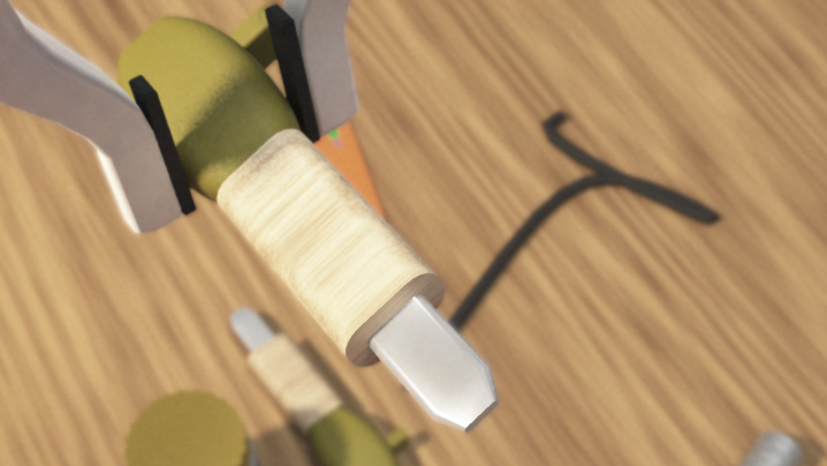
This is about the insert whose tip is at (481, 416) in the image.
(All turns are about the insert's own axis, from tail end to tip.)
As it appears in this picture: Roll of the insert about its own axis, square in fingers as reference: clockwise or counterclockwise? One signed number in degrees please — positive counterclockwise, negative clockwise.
+19.9
